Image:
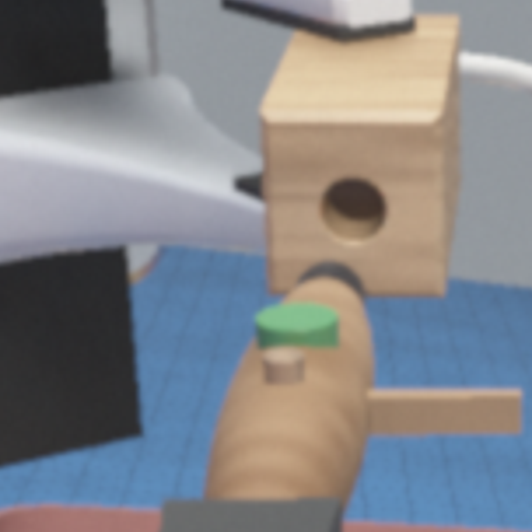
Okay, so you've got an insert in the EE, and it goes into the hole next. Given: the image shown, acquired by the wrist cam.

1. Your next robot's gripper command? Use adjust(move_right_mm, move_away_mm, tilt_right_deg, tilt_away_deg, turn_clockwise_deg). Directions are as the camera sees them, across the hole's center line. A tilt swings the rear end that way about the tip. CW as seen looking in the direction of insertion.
adjust(0.0, 0.0, 0, 0, 0)

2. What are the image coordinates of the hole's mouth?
(353, 210)

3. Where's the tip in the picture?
(331, 290)

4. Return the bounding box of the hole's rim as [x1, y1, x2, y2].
[320, 178, 386, 242]

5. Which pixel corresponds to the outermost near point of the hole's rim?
(362, 179)

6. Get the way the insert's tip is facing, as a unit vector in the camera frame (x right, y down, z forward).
[0.01, -0.38, 0.93]

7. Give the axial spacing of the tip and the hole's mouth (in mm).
20.1

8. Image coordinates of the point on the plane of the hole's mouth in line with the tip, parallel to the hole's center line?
(353, 210)

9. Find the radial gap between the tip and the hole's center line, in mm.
0.0
